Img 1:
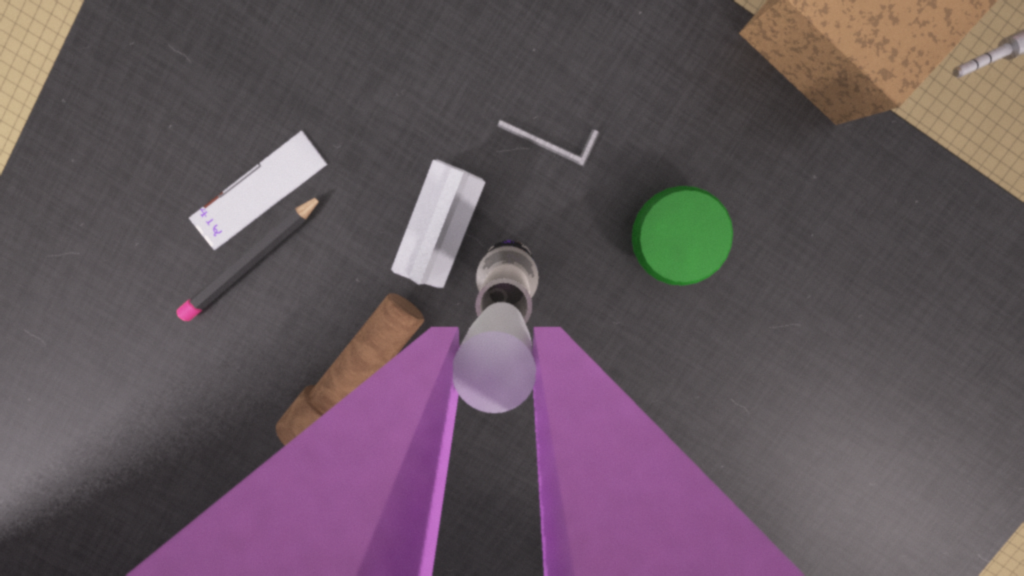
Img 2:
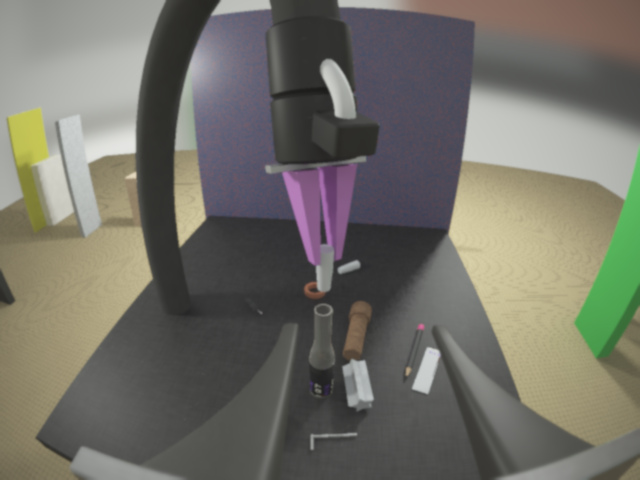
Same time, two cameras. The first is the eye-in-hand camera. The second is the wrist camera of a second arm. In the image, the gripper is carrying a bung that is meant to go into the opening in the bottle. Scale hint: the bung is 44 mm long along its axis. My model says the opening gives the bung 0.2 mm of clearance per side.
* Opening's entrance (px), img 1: (503, 306)
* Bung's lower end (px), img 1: (501, 324)
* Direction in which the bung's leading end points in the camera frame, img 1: [0.01, -0.14, 0.99]
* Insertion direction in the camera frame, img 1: [0.01, -0.14, 0.99]
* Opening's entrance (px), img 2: (323, 309)
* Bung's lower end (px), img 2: (323, 288)
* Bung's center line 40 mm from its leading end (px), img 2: (325, 252)
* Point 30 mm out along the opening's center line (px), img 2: (323, 286)
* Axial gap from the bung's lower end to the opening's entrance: 28 mm
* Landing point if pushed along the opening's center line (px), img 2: (323, 309)
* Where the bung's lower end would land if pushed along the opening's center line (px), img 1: (503, 305)
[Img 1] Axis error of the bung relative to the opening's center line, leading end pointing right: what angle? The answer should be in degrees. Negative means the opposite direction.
0
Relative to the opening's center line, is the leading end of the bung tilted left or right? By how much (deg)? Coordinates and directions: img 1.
0 deg
